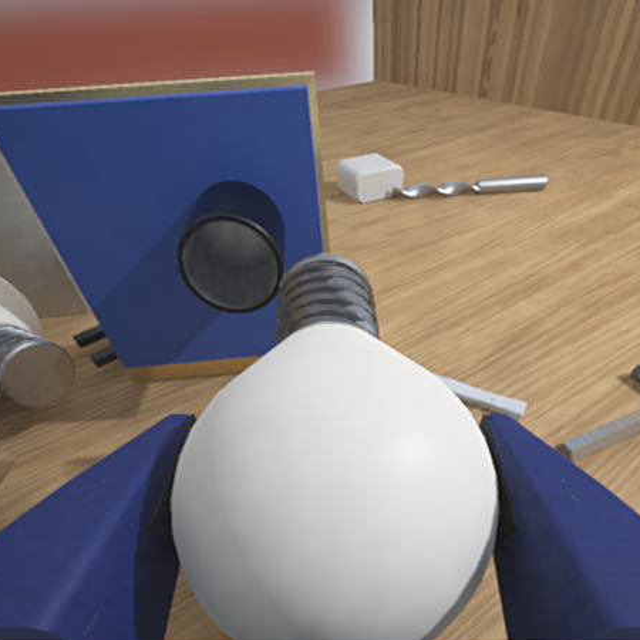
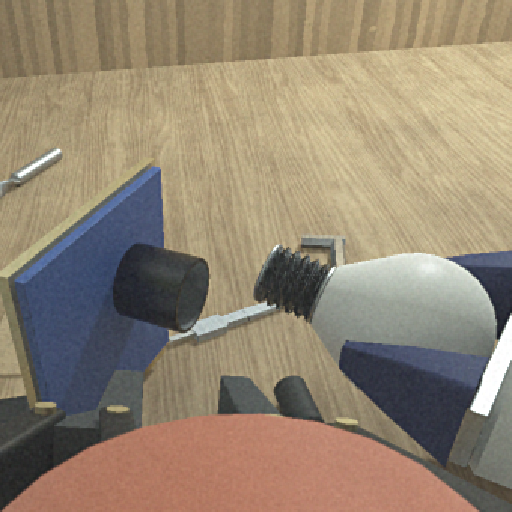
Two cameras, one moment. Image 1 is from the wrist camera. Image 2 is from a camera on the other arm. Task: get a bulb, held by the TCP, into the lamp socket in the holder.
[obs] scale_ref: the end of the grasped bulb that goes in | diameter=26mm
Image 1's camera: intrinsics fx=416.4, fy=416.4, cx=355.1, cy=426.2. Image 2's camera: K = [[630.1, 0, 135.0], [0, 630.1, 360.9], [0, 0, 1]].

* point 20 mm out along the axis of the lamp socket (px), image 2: [239, 308]
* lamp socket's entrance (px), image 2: [193, 296]
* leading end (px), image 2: [266, 272]
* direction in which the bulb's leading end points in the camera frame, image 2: [-0.85, -0.42, 0.32]
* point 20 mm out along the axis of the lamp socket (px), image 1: [223, 303]
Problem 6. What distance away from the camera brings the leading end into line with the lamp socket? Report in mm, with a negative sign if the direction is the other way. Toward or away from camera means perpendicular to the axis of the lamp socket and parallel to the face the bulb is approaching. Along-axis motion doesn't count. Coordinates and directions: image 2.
-22.0
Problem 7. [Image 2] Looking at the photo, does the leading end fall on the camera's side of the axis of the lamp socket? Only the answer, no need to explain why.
no
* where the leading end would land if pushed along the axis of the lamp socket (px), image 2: [222, 261]
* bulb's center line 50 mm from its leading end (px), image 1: [335, 452]
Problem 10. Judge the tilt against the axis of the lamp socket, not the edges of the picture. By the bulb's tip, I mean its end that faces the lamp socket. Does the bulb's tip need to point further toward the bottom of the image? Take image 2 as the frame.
Yes
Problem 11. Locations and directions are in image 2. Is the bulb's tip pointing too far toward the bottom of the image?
No
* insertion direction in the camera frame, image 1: [-0.10, -0.73, 0.68]
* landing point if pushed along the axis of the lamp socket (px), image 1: [322, 259]
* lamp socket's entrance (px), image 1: [231, 268]
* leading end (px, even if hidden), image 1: [325, 293]
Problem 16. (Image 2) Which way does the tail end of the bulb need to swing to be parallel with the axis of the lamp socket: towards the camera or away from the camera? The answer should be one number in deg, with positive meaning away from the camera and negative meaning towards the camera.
-4.5
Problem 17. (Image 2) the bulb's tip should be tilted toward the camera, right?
no
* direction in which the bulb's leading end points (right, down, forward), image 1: [-0.08, -0.83, 0.55]
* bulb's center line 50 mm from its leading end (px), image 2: [383, 320]
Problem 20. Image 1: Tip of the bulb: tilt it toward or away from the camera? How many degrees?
Away, 9.6°
